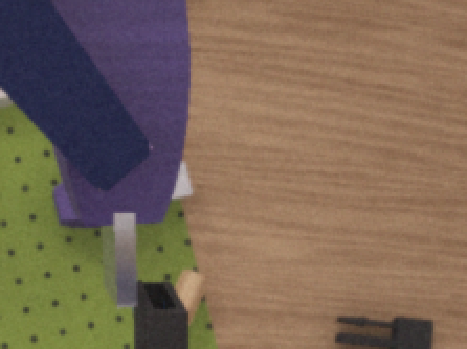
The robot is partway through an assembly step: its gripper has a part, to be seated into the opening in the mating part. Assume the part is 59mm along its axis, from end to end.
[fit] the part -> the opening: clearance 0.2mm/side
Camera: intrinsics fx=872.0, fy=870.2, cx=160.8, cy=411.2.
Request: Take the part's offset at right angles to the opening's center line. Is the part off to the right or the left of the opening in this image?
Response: The left
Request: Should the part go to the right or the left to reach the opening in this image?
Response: The right
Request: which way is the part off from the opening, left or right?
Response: left
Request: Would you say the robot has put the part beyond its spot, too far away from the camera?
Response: No
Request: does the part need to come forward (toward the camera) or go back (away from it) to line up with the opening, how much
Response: back, 2.7 mm
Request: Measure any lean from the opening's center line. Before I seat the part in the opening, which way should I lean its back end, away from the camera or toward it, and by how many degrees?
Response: Toward the camera, by 3 degrees.
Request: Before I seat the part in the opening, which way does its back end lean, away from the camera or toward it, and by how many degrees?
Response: Away from the camera, by 3 degrees.
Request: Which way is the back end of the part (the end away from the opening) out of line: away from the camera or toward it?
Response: Away from the camera
